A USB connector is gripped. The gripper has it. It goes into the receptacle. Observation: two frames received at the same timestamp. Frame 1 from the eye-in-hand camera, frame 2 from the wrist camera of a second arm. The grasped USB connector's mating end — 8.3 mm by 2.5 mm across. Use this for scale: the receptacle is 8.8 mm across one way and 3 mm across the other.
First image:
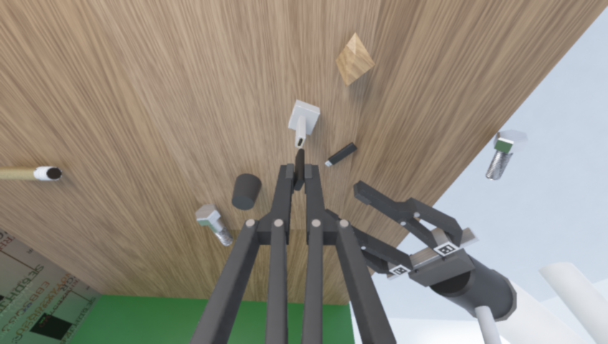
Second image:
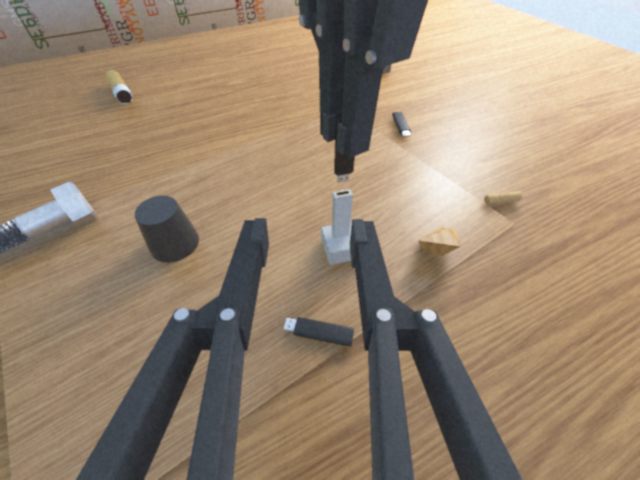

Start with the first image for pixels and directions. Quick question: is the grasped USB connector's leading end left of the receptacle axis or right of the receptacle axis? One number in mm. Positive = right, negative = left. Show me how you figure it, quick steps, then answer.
Tip at (300, 149), receptacle at (300, 142)
Gap along the axis ≈ 10.5 mm
Pushed straight in, it lands at (300, 142)
Its miss has a component of 0.1 px right
Scale that way ≈ 1.1 px/mm
Offset = 0.1 / 1.1 = 0.1 mm
So: 0.1
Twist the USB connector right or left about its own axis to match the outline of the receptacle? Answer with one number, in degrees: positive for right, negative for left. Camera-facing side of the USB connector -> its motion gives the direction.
0
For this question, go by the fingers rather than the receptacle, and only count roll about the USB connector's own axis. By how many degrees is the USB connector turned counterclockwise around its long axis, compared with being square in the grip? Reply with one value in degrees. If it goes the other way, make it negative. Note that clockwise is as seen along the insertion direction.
-20
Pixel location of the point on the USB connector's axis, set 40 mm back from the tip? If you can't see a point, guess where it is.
(299, 180)
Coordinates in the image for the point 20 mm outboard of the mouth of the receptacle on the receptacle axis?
(299, 155)
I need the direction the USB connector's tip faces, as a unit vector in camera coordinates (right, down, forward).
[0.00, -0.67, 0.74]
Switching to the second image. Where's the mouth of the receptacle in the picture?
(342, 193)
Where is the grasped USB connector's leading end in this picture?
(343, 181)
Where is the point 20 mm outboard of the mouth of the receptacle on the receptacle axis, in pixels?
(344, 168)
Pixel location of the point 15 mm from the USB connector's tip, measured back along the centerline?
(344, 161)
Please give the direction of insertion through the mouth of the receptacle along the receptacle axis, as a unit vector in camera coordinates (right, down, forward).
[0.01, 0.64, 0.77]
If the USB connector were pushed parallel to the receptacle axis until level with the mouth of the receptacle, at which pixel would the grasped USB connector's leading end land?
(342, 193)
